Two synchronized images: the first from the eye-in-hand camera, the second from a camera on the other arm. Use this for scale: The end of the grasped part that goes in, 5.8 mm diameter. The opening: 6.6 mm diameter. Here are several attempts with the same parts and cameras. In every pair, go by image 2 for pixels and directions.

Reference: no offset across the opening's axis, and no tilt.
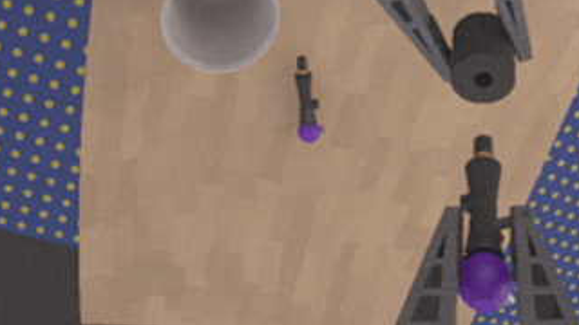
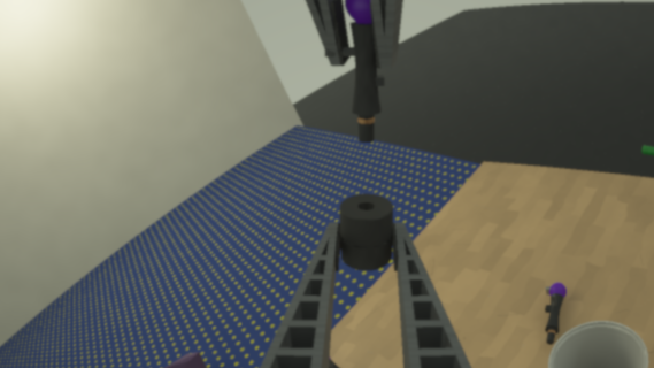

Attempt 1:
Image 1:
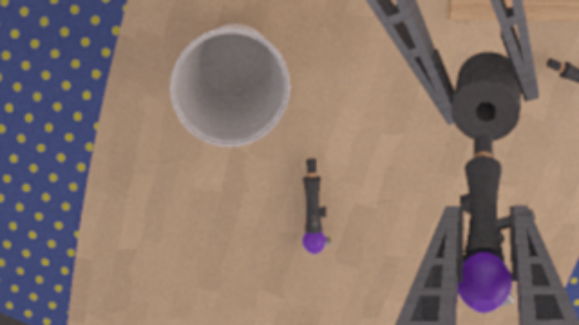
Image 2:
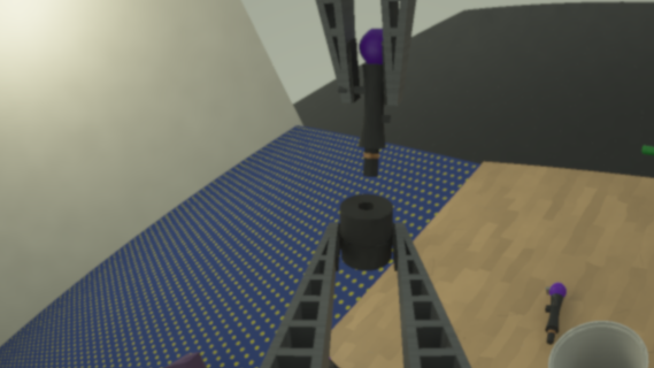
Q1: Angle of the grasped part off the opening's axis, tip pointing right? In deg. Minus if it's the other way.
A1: -3
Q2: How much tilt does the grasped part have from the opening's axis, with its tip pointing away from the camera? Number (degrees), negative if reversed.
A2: -17
